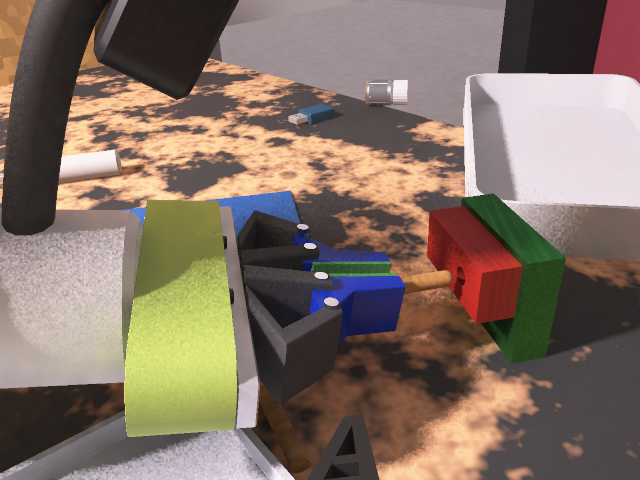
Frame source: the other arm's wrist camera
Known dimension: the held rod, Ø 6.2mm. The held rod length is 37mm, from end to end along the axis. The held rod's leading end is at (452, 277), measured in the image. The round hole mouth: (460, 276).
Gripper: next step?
It's lined up and straight, so push it straight in.
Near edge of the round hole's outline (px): (464, 275)
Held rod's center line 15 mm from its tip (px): (414, 283)
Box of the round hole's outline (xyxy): [456, 266, 465, 285]
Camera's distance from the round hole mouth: 21.7 cm
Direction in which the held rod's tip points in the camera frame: [0.98, -0.14, 0.14]
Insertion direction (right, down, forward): [0.98, -0.14, 0.14]
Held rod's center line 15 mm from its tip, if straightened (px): (414, 283)
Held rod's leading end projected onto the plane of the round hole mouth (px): (461, 276)
